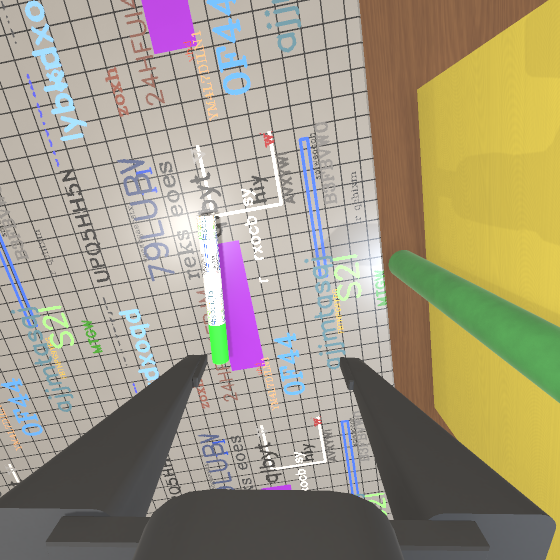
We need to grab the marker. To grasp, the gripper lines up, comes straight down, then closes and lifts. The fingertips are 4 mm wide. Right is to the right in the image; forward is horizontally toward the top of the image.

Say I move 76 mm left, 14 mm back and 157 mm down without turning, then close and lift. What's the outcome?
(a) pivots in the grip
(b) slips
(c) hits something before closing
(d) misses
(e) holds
e

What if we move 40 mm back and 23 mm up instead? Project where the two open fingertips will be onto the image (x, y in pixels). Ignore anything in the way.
(202, 470) and (344, 472)

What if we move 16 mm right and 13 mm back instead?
(244, 384) and (373, 386)
